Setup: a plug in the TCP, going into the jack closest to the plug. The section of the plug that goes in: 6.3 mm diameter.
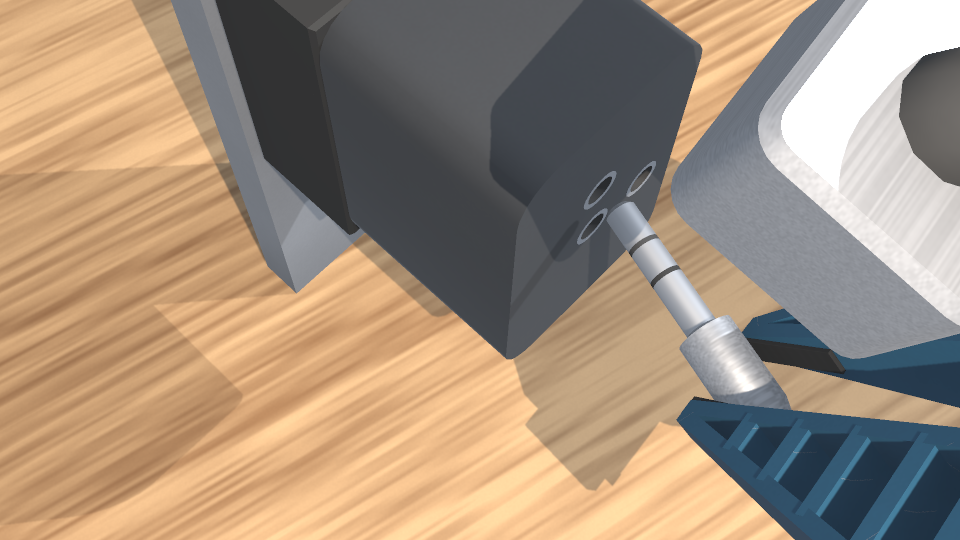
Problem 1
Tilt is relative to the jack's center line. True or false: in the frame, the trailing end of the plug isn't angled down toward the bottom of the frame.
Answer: False

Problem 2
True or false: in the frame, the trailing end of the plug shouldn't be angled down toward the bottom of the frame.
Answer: True

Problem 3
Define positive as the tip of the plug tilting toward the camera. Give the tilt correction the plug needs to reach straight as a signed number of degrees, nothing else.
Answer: 7

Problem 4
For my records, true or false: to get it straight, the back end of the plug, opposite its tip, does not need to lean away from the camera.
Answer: False

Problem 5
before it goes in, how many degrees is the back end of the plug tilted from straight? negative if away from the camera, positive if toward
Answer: +7°
